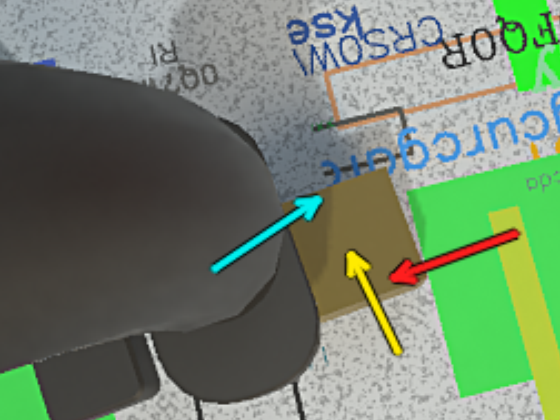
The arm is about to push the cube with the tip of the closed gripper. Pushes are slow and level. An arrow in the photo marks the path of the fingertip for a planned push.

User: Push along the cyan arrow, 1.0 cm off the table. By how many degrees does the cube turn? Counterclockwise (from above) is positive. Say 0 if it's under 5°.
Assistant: -31

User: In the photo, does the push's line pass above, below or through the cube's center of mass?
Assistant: Above it

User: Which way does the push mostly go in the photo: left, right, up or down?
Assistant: right

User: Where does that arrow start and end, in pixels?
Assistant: From [214, 268] to [317, 199]
